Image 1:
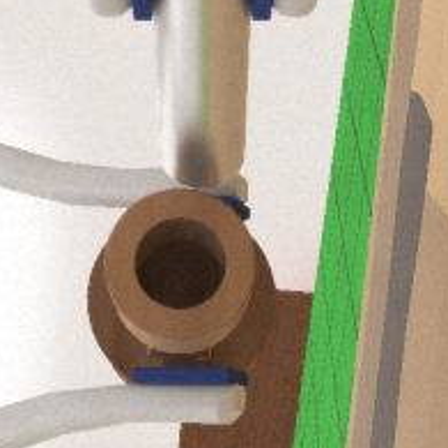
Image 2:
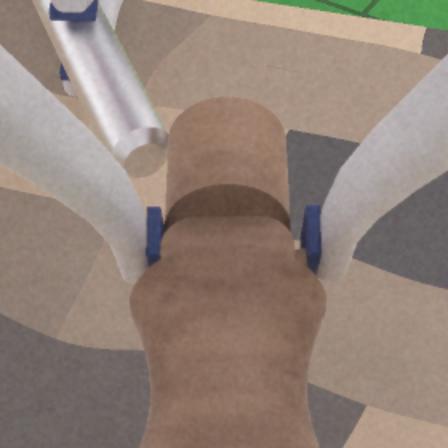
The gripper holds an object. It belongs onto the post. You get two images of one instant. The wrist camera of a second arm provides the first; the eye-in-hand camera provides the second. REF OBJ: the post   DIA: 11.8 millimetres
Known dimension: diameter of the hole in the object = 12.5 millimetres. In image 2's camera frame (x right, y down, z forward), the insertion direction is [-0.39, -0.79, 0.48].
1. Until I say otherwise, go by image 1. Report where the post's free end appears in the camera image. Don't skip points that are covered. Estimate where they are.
(202, 161)
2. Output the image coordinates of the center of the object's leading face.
(180, 263)
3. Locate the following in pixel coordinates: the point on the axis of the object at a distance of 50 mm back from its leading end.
(181, 308)
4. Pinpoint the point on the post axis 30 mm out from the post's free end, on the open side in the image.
(202, 272)
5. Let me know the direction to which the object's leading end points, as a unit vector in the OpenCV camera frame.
[0.01, -0.23, -0.97]
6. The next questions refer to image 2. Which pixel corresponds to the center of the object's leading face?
(227, 142)
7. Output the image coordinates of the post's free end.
(145, 160)
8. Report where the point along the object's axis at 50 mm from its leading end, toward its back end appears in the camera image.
(228, 382)
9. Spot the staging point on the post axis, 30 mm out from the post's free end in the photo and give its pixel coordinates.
(208, 286)
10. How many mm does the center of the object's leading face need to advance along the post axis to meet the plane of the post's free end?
3.9 mm
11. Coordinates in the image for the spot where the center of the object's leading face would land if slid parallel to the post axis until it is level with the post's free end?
(218, 127)
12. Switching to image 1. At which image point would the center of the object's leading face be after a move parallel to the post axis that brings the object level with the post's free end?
(179, 247)
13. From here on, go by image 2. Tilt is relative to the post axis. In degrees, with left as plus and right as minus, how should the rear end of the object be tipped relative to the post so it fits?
-20.7°
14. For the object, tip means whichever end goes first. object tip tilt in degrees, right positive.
20.7
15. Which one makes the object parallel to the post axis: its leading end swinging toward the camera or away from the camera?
Toward
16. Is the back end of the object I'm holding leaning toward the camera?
Yes.
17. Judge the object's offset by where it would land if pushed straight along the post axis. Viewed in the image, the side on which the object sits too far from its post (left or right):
Right
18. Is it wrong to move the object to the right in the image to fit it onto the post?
Yes
